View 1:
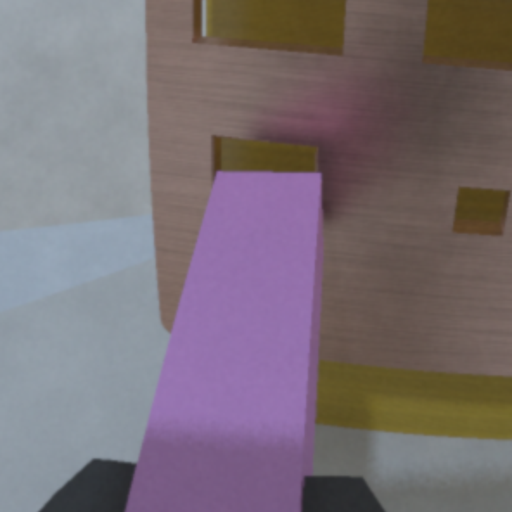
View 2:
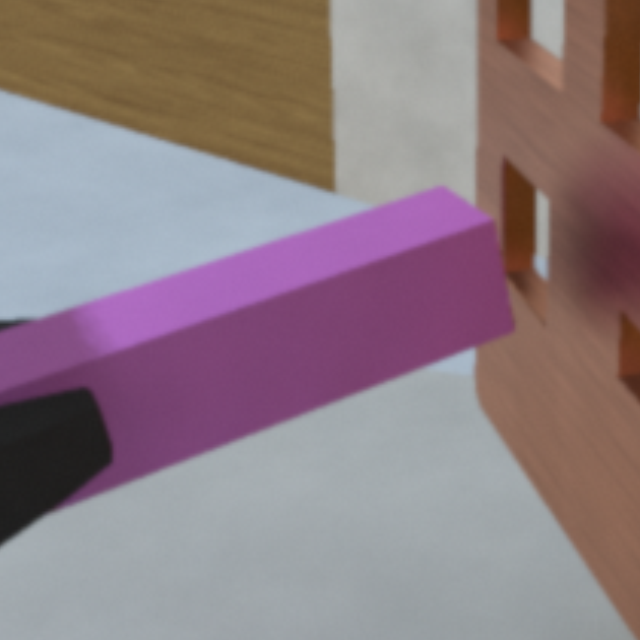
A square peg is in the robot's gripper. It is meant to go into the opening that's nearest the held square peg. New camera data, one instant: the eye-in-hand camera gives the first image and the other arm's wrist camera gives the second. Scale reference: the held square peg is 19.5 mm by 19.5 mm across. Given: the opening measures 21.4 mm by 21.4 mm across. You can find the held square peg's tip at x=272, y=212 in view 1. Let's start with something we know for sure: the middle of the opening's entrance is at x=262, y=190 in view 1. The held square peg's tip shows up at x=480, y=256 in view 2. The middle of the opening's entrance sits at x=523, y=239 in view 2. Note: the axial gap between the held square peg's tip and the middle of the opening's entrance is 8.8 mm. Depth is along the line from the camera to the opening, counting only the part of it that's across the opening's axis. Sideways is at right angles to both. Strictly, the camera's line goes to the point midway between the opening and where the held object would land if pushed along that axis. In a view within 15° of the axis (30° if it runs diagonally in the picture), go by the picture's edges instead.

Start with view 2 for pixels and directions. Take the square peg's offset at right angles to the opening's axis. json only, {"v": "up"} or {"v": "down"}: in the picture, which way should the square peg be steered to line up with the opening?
{"v": "up"}
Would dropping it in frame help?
No
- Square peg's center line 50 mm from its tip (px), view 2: x=167, y=368
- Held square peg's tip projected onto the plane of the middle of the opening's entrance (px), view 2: x=531, y=249
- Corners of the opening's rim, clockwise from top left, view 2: x=502, y=157, x=548, y=202, x=545, y=325, x=501, y=273
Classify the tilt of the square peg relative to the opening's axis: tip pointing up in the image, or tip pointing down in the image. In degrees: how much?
Up, 12 degrees
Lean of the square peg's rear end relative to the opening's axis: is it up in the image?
No
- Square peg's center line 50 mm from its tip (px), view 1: x=239, y=425
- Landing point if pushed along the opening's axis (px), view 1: x=281, y=193
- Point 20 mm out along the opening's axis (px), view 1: x=238, y=237
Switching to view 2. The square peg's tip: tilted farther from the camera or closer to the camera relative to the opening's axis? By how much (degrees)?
Farther, 2 degrees
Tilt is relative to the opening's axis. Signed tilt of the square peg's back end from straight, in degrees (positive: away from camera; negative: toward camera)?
-2°
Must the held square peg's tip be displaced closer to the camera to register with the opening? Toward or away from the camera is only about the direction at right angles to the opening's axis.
No
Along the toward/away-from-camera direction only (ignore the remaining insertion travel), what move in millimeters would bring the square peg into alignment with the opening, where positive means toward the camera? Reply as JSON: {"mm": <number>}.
{"mm": -3.5}
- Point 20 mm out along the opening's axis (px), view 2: x=404, y=254
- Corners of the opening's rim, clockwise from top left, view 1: x=212, y=136, x=316, y=148, x=311, y=241, x=214, y=228
